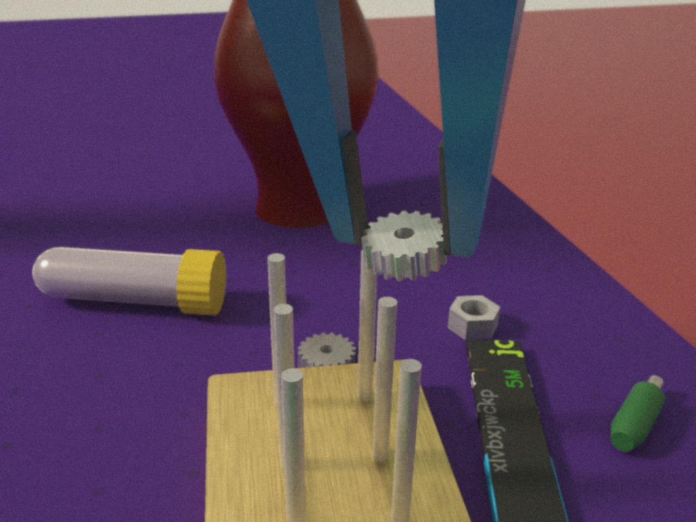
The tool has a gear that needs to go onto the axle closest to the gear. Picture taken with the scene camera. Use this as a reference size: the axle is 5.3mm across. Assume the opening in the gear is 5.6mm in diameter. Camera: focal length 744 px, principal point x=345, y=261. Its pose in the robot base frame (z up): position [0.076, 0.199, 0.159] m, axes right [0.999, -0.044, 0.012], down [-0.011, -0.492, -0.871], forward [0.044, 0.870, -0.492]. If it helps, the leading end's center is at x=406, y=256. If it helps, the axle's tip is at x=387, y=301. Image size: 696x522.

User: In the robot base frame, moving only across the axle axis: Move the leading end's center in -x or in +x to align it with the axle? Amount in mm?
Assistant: -x, 5 mm

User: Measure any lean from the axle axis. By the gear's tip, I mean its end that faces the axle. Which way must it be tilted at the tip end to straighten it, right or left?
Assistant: left

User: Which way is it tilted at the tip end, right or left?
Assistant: right

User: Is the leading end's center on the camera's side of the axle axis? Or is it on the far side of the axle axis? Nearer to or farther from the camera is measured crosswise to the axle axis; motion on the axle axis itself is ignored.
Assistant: far side

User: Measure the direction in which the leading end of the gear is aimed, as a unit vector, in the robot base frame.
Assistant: [0.13, 0.08, -0.99]

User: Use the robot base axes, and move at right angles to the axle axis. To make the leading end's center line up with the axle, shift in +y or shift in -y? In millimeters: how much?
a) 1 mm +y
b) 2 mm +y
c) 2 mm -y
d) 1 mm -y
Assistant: d

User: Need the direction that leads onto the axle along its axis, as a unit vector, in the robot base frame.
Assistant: [0.00, 0.00, -1.00]

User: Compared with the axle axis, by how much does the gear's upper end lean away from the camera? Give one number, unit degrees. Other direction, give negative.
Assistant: -5

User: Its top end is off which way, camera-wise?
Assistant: Toward the camera.
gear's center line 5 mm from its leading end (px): x=404, y=240
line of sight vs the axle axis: 58 degrees
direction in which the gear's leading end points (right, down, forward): [0.12, 0.82, 0.56]
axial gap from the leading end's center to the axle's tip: 14 mm
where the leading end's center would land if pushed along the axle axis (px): x=403, y=300
